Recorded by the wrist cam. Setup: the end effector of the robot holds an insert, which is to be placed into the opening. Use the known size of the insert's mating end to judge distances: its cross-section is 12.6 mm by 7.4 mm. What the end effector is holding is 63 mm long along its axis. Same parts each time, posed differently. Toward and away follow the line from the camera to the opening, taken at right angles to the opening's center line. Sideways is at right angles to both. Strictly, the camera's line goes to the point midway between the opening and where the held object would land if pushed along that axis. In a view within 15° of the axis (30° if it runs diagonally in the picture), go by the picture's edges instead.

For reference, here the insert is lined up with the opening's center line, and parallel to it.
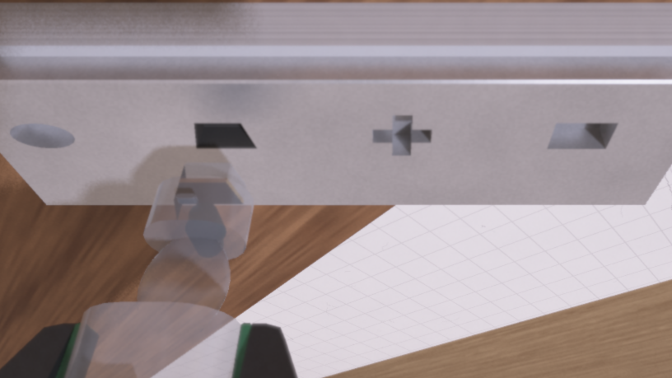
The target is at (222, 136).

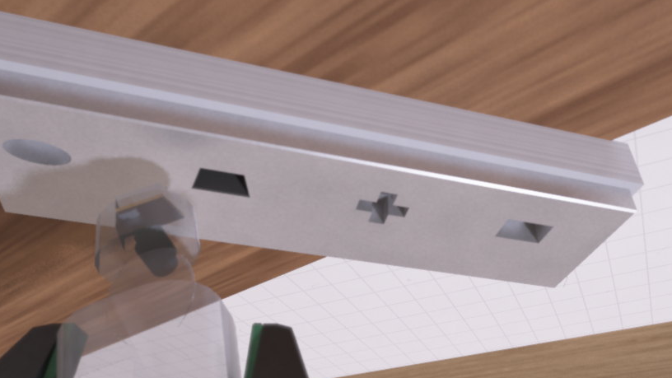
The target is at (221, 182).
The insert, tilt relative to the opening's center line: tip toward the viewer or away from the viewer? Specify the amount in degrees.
away, 16 degrees
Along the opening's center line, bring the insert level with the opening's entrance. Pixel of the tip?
(159, 161)
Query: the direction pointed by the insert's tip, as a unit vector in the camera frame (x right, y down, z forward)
[-0.35, -0.64, 0.68]
